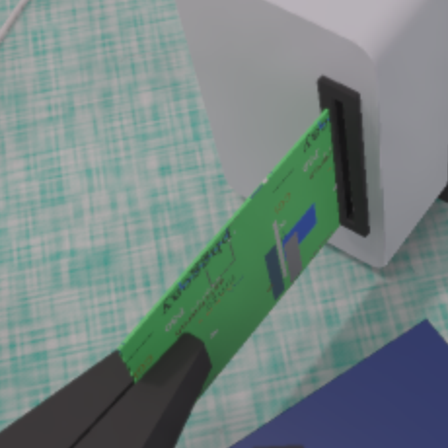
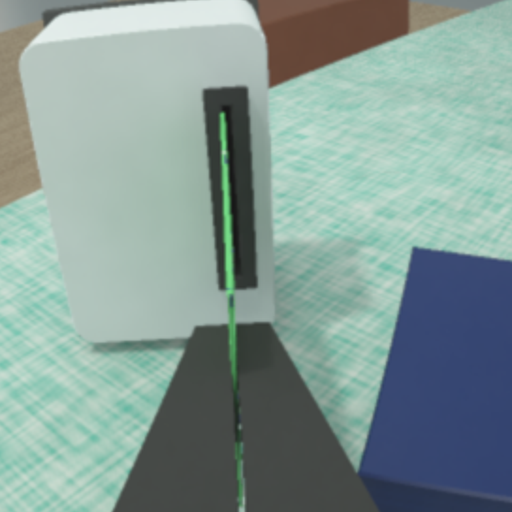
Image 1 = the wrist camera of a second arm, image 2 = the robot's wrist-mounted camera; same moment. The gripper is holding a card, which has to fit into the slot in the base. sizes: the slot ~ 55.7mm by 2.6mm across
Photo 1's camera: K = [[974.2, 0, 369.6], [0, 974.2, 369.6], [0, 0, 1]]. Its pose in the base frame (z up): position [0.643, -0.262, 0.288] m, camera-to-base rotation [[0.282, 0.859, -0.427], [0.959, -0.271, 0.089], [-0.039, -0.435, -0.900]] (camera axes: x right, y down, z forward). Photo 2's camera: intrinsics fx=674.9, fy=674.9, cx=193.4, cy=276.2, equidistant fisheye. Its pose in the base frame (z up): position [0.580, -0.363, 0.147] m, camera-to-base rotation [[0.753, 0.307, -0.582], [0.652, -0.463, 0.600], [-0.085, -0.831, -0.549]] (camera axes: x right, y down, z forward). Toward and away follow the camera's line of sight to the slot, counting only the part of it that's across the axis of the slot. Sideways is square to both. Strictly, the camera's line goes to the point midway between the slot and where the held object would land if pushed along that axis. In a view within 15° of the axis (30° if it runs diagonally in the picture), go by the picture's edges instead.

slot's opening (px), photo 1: (343, 166)
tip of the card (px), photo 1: (333, 172)
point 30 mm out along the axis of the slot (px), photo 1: (284, 240)
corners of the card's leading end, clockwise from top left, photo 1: (326, 111), (329, 113), (339, 223), (337, 222)
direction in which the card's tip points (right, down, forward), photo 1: [0.56, -0.75, 0.35]
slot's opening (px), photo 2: (232, 197)
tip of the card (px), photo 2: (227, 202)
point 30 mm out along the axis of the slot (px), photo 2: (236, 250)
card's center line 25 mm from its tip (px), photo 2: (229, 246)
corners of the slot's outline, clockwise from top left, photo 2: (221, 106), (231, 106), (241, 276), (233, 277)
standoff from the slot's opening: 3.1 mm
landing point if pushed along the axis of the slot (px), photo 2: (227, 197)
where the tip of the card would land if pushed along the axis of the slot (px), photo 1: (339, 164)

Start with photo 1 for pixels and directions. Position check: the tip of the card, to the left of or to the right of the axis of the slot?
left

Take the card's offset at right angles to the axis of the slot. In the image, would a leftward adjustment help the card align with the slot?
No

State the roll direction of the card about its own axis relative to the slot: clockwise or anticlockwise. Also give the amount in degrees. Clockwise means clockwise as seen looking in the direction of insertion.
0°

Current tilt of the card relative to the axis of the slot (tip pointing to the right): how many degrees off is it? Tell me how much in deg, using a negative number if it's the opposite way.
1

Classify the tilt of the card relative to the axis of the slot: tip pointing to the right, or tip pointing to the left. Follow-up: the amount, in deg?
1° right

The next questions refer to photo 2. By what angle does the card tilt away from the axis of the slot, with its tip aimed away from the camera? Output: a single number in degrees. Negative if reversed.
1
